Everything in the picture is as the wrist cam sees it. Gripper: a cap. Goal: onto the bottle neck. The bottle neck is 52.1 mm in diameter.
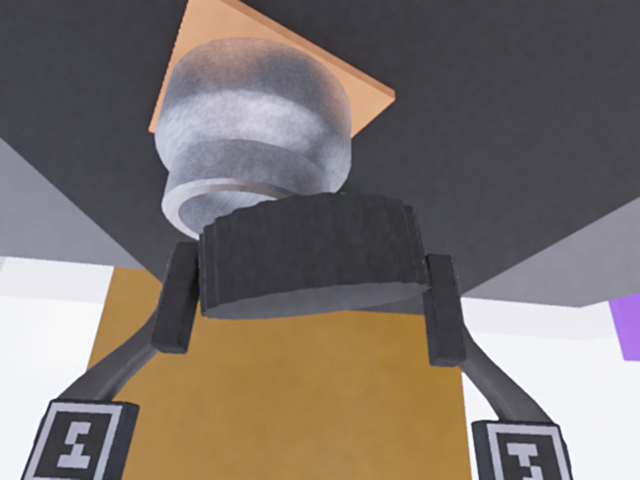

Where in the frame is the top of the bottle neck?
(247, 225)
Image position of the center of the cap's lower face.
(309, 235)
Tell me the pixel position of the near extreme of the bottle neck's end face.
(244, 185)
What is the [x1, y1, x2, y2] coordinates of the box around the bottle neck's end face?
[165, 184, 325, 252]
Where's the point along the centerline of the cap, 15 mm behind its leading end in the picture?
(315, 288)
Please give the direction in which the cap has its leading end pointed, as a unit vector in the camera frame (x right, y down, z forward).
[-0.12, -0.95, 0.28]
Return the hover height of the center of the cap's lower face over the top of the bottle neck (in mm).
8 mm
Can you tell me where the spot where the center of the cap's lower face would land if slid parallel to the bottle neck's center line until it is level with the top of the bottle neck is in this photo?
(311, 210)
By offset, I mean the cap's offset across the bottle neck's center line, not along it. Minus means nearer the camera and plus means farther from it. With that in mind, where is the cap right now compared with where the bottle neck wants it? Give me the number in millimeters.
-15 mm
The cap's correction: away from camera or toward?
Away from the camera.
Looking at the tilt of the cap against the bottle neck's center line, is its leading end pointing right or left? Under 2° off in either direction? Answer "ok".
left
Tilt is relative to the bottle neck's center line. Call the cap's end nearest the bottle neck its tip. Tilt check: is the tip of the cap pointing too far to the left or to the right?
left
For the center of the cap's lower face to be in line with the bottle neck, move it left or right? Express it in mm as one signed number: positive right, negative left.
-19
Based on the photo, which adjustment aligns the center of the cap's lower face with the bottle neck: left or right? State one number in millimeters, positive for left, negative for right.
19
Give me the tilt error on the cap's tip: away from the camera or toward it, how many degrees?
Toward the camera, 5°
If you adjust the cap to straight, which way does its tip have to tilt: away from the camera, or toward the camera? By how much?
Away from the camera, 5 degrees
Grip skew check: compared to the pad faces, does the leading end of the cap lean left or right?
left
